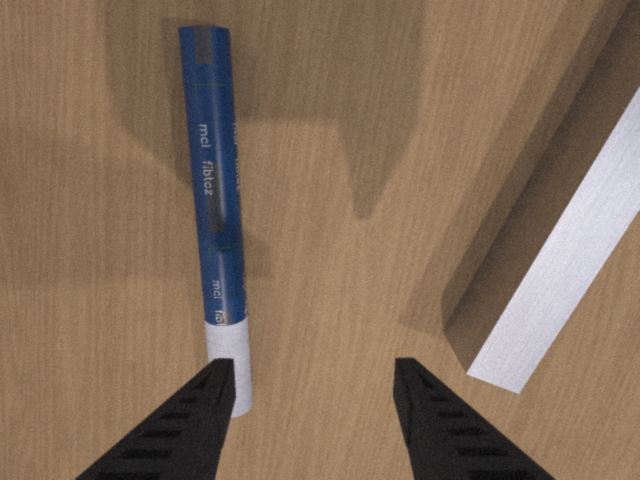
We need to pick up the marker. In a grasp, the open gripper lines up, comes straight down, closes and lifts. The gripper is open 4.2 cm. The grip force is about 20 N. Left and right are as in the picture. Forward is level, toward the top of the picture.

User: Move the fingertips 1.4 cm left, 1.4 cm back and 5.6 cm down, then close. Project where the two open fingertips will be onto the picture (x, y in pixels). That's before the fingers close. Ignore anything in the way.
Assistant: (226, 323) and (332, 322)

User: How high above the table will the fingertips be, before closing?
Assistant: 0.5 cm

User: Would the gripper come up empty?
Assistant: Yes.

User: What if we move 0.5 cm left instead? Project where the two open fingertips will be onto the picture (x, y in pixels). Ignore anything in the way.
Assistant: (215, 377) and (374, 377)

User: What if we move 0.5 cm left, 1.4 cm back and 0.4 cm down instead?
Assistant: (223, 411) and (371, 410)

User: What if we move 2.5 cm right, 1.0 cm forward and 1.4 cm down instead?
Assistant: (326, 319) and (471, 318)

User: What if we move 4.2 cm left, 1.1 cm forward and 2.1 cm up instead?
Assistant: (14, 396) and (214, 395)

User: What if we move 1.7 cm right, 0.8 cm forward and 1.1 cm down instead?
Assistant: (298, 329) and (447, 328)

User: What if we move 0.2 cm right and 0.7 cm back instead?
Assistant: (244, 398) and (400, 397)

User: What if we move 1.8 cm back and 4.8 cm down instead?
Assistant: (259, 343) and (370, 343)
